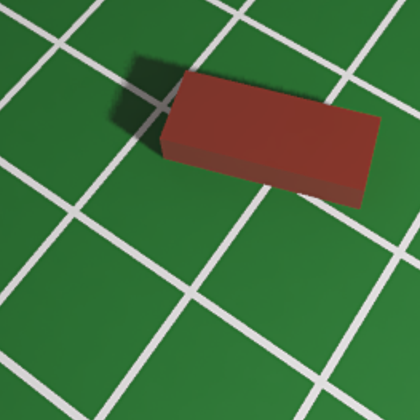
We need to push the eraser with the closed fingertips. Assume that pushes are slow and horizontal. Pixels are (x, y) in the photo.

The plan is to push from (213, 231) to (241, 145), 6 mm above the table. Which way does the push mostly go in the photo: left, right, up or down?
up

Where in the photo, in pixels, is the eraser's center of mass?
(271, 138)

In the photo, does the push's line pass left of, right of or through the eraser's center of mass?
Left of it

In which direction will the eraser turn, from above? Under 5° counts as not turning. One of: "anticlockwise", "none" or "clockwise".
clockwise
